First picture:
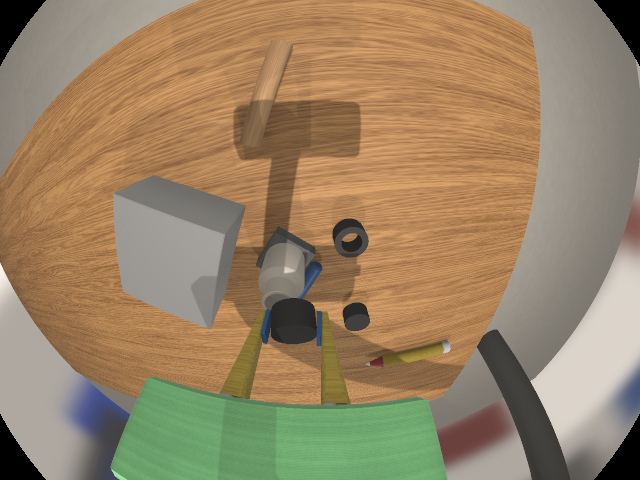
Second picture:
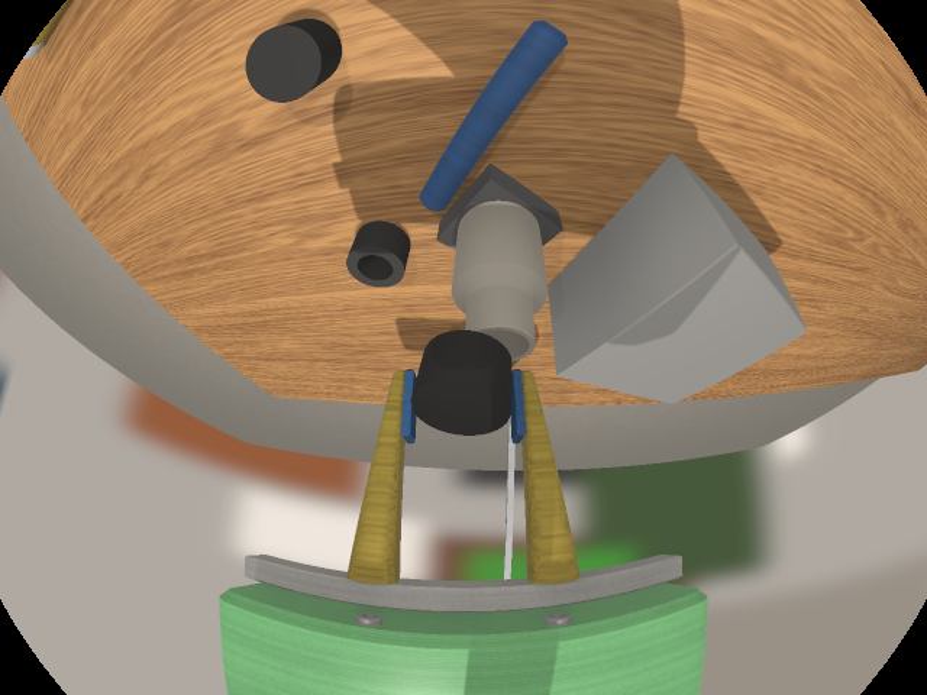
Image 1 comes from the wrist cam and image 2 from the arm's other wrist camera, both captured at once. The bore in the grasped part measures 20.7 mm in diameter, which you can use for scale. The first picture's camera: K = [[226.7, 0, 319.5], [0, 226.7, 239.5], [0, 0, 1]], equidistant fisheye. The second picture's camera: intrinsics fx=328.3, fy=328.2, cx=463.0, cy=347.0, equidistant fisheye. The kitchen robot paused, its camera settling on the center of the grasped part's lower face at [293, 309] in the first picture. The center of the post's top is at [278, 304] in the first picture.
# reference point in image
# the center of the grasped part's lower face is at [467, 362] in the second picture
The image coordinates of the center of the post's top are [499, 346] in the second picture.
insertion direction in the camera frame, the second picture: [0.06, -0.86, 0.50]

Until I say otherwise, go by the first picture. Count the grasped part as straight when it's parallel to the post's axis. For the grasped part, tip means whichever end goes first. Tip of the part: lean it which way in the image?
Right

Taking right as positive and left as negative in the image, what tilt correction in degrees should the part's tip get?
6°

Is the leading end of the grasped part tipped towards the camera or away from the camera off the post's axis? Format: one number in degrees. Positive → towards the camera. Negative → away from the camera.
13

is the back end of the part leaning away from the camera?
yes
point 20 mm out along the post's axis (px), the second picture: [499, 416]
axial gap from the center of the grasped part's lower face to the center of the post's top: 5.0 mm
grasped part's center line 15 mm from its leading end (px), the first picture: [294, 334]
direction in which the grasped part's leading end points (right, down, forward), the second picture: [0.12, -0.71, 0.69]
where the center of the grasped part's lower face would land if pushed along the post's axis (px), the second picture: [468, 345]
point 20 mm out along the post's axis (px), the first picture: [274, 331]
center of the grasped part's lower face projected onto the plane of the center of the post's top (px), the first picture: [293, 303]

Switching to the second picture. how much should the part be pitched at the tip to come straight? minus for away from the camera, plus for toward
+14°

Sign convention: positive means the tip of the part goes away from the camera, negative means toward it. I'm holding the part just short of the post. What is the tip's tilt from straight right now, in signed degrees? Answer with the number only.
14
